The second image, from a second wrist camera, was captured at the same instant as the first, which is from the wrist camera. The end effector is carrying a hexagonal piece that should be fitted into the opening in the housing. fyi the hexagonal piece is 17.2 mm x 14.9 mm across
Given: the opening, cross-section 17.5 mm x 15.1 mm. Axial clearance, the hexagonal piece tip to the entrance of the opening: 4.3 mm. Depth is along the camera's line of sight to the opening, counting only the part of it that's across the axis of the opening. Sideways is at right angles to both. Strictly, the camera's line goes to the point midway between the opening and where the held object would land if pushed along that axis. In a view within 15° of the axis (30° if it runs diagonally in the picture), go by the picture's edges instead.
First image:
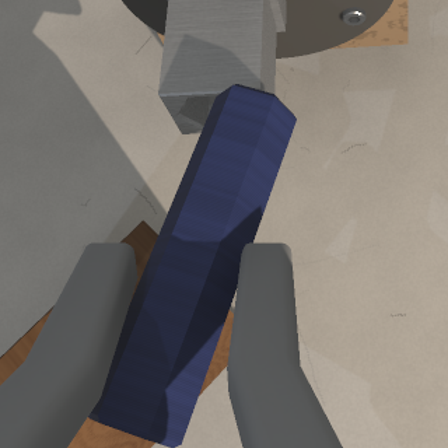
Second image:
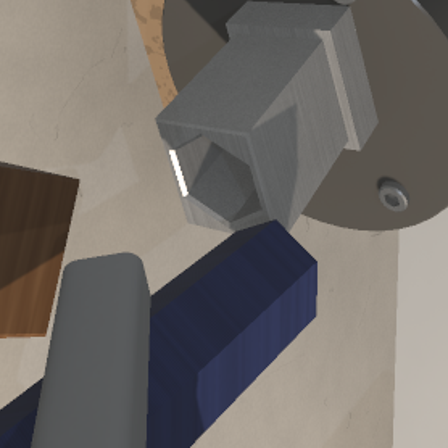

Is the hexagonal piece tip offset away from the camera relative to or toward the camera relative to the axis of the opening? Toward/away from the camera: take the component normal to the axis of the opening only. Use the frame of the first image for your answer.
toward
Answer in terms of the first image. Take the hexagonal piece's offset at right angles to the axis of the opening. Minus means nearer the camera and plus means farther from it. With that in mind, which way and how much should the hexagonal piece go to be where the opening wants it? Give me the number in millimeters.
+14 mm
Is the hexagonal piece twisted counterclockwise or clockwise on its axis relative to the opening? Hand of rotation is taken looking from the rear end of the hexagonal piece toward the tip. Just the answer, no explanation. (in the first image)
clockwise
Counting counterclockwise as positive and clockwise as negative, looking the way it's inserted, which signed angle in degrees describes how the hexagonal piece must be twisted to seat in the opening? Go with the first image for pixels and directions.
6.3°
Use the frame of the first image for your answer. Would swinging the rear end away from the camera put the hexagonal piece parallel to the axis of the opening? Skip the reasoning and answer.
no
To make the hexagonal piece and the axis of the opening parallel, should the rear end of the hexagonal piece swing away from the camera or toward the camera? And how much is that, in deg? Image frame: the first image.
toward, 3.9°
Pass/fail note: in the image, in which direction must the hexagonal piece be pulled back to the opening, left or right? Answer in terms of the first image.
Left
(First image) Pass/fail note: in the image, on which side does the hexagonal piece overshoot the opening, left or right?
Right
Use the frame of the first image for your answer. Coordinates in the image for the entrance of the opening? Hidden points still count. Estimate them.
[218, 113]
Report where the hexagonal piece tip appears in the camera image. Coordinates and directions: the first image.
[257, 103]
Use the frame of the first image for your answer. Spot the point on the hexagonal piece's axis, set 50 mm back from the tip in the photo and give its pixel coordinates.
[162, 352]
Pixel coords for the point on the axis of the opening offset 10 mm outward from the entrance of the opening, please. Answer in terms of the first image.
[215, 155]
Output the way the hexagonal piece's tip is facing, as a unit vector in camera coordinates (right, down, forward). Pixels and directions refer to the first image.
[0.30, -0.85, 0.44]
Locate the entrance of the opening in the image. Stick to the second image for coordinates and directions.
[215, 182]
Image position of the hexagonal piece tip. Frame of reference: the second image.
[278, 269]
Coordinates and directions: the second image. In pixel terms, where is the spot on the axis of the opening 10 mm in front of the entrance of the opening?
[182, 223]
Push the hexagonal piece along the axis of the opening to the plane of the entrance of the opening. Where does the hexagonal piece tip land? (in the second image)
[290, 250]
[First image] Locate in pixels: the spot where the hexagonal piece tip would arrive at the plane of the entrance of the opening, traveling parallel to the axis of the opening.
[258, 85]
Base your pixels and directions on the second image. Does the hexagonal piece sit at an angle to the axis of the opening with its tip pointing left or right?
right
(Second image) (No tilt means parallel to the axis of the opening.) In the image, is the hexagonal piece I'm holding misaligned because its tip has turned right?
Yes
